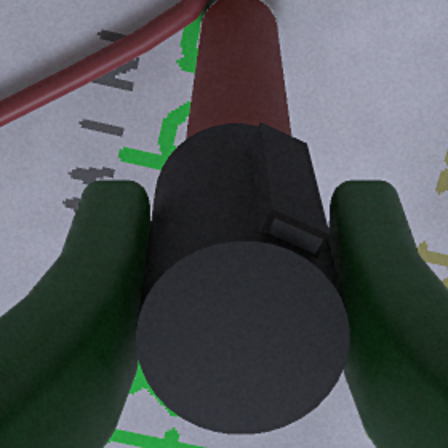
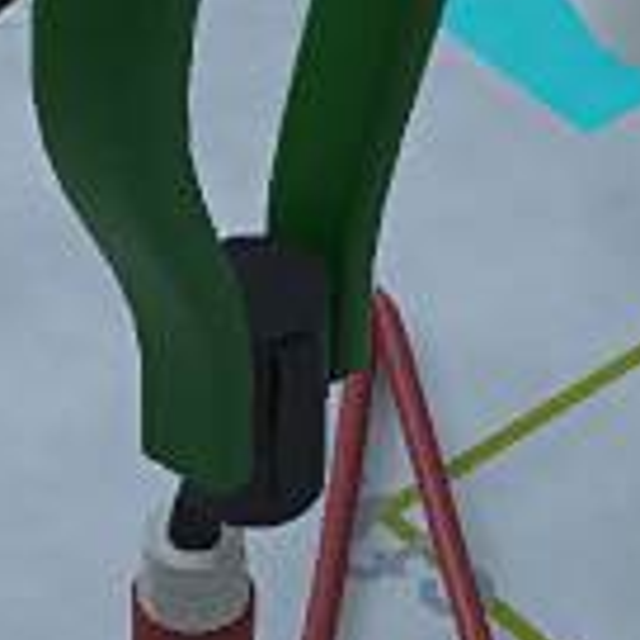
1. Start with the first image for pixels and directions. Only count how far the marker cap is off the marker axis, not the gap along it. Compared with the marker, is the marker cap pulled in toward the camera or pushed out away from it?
Pulled in
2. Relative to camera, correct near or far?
Far
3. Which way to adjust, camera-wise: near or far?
Far.
